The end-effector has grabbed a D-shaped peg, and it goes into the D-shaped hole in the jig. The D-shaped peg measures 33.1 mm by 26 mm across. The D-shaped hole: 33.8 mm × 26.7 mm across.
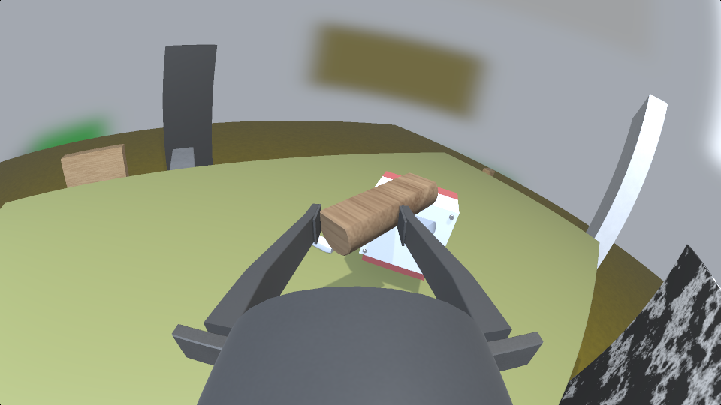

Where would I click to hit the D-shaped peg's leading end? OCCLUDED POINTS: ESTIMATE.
[422, 187]
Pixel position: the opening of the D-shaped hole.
[418, 226]
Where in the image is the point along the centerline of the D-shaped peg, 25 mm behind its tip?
[402, 197]
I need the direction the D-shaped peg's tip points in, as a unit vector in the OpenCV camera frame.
[0.75, -0.34, 0.56]
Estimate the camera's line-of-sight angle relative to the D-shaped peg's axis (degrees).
42°
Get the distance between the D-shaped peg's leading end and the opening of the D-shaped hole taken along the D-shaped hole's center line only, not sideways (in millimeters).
14.3 mm
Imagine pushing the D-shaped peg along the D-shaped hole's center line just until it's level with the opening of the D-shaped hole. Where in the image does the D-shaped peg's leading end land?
[423, 181]
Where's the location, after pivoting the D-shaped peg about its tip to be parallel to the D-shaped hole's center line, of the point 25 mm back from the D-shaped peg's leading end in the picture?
[419, 199]
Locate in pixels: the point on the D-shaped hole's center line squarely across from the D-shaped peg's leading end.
[416, 233]
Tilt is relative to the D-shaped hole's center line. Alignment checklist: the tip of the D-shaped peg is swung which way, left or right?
right
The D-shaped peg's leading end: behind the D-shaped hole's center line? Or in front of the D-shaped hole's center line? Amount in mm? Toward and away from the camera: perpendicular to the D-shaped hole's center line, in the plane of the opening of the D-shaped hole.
In front, 44.3 mm
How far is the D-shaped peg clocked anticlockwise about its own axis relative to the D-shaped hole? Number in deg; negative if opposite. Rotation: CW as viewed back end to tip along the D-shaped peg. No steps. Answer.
11
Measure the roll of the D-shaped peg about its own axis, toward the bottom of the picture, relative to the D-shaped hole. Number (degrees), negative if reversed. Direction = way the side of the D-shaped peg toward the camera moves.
-11
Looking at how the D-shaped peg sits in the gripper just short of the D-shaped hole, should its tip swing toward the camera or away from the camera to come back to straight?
Its tip should swing 9° away from the camera.
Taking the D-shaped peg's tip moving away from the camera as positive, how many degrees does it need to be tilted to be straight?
9°
